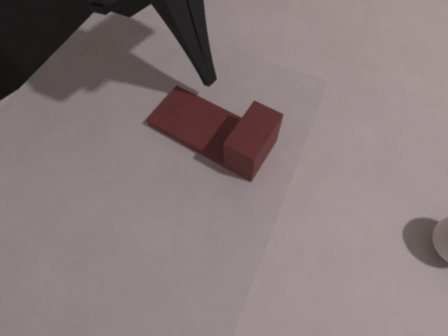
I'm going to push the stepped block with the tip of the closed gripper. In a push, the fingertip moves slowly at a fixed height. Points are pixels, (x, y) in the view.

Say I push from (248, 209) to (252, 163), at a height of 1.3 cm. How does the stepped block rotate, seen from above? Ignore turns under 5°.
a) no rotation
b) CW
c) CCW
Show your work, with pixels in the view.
In the view, it goes mostly up.
The center of mass is at (228, 134).
The push's line passes right of the center of mass.
Pushing up, right of the center of mass, turns it counterclockwise.
Answer: c
